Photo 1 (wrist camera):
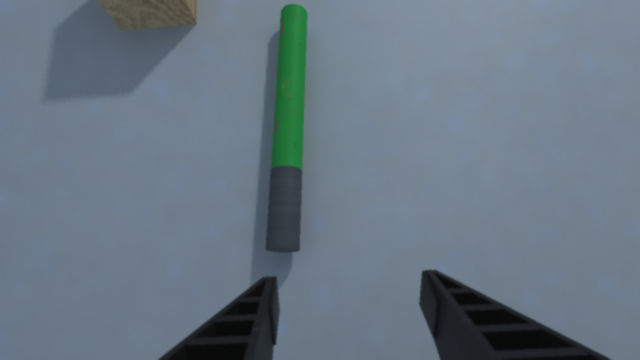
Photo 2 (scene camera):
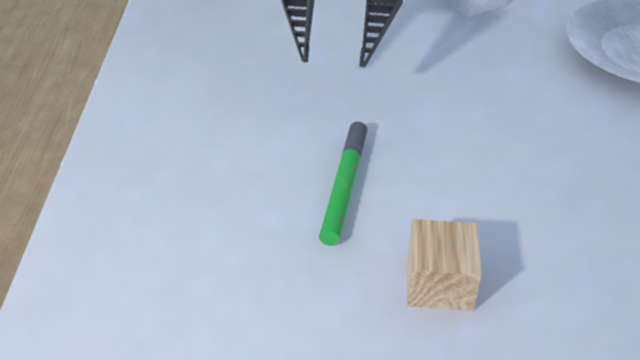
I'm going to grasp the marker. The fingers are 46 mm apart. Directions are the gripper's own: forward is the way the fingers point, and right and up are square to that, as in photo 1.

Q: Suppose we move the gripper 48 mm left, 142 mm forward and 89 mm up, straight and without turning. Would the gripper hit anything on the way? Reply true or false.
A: true

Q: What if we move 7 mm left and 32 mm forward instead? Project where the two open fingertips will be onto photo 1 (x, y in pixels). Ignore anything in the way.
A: (266, 243) and (379, 238)
